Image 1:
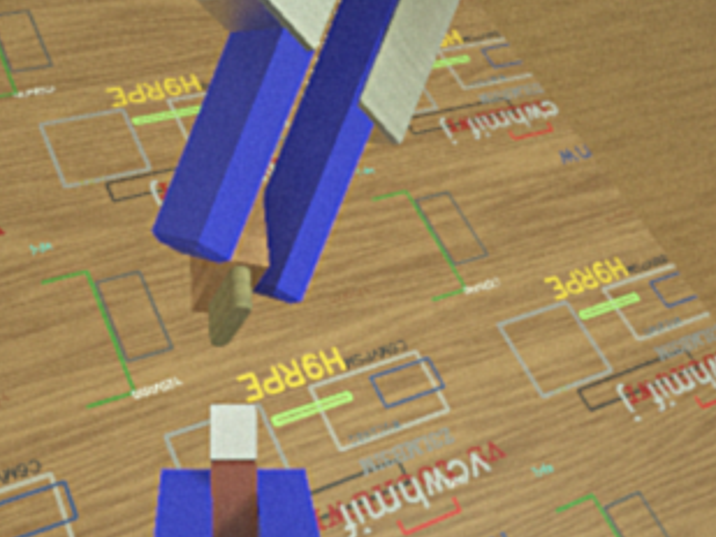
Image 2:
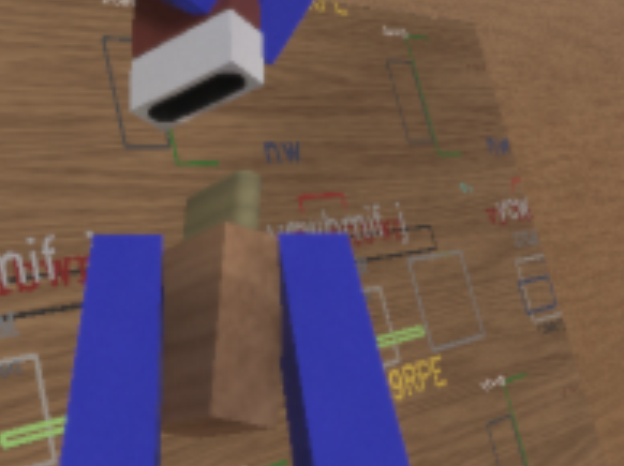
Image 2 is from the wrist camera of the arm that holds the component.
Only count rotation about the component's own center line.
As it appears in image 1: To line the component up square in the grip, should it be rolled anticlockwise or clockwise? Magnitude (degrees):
Clockwise, 30°
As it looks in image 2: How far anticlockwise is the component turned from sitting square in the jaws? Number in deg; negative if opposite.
-30
